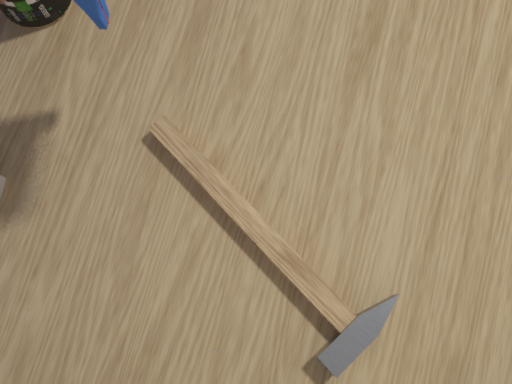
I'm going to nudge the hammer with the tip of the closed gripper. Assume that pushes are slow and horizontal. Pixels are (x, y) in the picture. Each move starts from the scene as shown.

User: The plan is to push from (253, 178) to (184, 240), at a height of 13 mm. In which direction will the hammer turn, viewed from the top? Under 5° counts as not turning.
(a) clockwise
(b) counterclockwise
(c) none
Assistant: b

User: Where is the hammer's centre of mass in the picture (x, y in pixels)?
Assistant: (336, 317)

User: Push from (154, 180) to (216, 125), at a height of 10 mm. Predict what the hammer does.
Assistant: It slides, and turns clockwise by about 15° (seen from above).

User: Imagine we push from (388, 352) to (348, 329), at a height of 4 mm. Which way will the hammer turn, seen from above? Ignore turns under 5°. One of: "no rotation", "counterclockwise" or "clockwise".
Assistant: no rotation

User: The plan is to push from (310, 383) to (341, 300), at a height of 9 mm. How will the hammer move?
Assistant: It slides along with almost no turn.

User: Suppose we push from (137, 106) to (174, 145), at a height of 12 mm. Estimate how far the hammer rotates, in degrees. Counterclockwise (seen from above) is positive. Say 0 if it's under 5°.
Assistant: 0

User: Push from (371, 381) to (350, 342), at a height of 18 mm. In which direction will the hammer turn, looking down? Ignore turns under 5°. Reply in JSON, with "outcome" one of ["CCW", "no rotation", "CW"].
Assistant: {"outcome": "no rotation"}
